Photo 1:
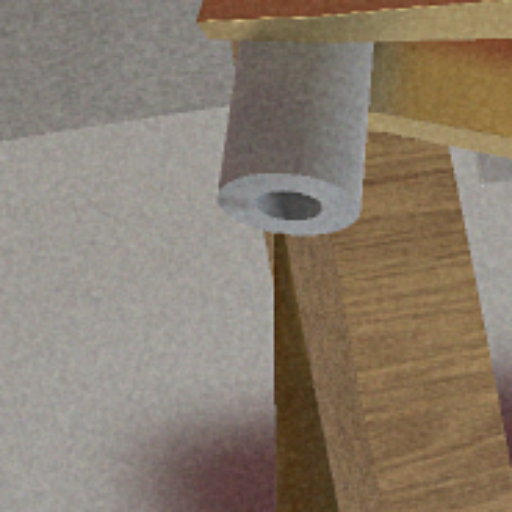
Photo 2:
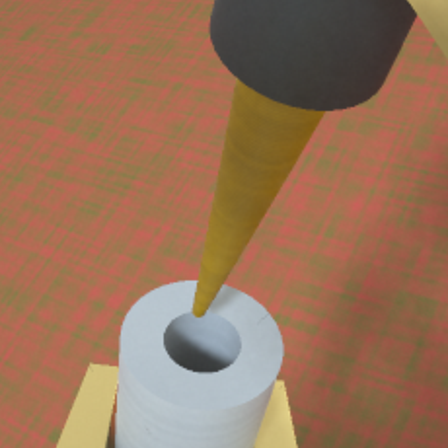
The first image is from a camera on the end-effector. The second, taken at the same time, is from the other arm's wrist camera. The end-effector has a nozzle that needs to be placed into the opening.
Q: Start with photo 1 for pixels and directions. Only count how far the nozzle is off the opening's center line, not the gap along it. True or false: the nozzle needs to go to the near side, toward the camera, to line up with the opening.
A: True

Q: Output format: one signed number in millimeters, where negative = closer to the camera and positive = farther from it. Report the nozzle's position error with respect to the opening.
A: 1.3

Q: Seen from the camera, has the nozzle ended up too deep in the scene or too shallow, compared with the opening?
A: Too deep

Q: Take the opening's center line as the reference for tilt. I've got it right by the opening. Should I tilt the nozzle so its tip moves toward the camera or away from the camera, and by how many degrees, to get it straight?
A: Tip toward the camera, 9°

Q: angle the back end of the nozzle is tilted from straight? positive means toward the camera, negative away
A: +9°

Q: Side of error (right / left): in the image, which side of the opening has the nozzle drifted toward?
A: Left

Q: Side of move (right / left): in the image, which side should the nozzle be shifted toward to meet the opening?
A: Right

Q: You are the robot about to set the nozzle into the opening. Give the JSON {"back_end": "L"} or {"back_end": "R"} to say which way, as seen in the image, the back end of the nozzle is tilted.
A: {"back_end": "R"}
